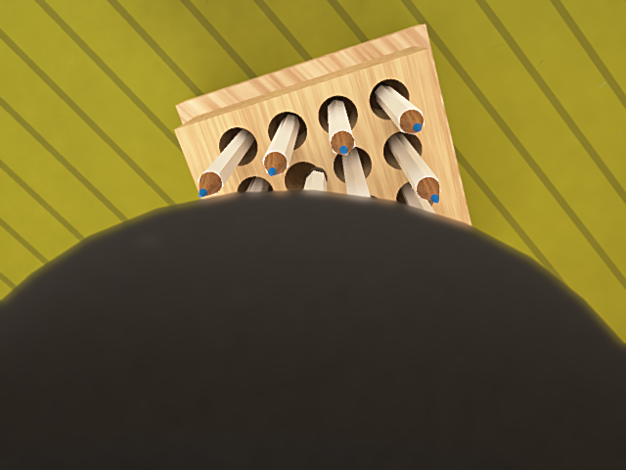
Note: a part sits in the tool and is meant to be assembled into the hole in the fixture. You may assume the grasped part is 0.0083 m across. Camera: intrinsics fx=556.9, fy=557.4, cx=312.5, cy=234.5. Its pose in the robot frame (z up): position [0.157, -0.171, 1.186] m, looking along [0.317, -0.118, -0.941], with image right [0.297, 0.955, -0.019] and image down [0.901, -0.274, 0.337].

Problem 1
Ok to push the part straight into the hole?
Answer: Not yet. Tilt the part's tail end 6° toward the bottom of the picture, pivoting on its leading end. Move the part 5.7 mm to the left. Then guide it straight in.

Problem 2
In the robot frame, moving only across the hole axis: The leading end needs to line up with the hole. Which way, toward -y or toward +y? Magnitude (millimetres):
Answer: -y, 6.1 mm

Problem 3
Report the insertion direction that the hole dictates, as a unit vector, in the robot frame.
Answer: [0.00, 0.00, -1.00]

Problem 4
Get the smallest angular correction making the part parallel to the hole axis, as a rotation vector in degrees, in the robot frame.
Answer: [1, 6, 0]

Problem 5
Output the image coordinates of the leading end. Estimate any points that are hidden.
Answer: (317, 176)

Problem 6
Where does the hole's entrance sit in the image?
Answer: (303, 180)

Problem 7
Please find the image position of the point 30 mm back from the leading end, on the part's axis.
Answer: (315, 188)

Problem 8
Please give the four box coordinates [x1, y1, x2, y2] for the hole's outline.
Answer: [284, 161, 322, 198]

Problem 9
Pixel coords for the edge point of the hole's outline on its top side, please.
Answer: (303, 161)

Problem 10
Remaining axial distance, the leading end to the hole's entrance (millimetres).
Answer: Unclear from nearly end-on: about 0 to 14 mm. A side view would help.

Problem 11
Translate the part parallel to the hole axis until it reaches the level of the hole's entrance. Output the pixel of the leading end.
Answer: (317, 175)

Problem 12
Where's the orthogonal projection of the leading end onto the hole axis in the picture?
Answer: (303, 181)
